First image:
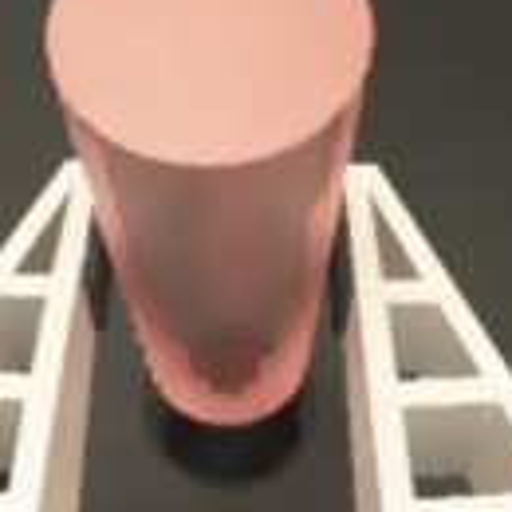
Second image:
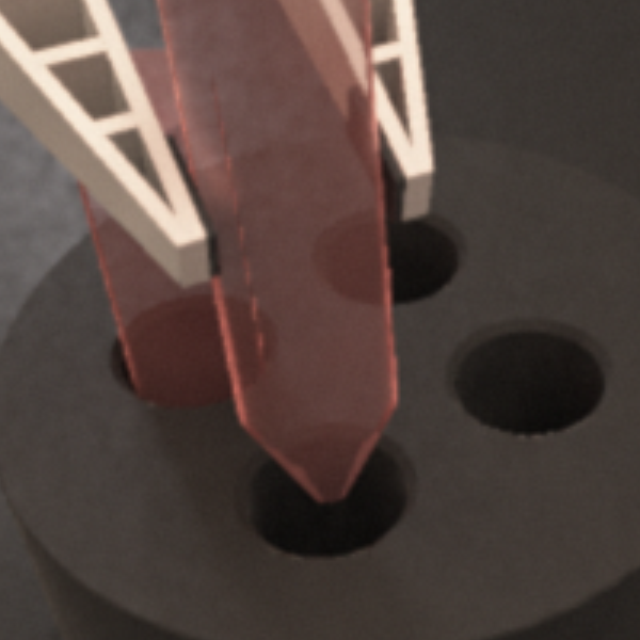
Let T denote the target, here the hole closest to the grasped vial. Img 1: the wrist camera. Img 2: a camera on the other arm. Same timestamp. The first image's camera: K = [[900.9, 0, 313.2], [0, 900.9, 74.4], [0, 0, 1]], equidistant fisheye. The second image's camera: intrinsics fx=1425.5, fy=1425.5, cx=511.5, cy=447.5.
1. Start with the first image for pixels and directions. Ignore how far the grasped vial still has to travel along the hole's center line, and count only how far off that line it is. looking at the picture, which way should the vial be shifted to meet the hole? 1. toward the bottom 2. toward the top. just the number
1

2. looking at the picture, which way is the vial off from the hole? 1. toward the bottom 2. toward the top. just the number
2

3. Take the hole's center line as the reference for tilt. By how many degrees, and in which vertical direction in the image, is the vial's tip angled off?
2° down

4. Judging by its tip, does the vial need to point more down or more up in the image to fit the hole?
up

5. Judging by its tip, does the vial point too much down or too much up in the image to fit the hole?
down
